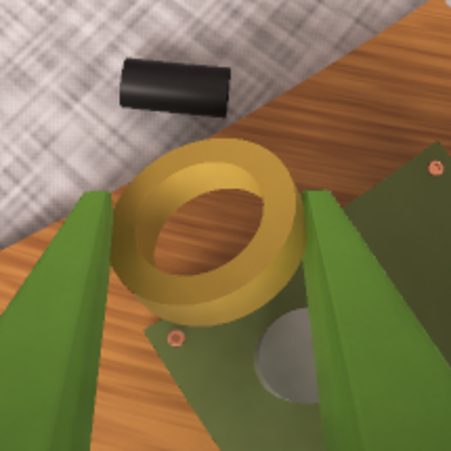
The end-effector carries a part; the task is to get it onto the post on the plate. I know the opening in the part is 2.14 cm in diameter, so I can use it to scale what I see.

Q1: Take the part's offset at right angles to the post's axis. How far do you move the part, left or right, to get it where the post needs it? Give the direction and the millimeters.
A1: 19 mm right

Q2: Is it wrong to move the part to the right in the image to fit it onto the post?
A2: No

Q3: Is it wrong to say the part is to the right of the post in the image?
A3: Yes

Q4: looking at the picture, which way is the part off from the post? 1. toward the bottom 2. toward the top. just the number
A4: 2

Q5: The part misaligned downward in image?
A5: No

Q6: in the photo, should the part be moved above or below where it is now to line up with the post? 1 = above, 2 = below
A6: 2

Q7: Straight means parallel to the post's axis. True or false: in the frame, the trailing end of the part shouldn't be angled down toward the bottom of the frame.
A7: False

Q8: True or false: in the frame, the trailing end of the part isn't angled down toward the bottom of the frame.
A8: True

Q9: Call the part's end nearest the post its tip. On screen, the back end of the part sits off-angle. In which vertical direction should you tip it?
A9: Down

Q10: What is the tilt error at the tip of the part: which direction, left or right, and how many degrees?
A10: Right, 20°

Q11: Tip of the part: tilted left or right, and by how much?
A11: Right by 20°
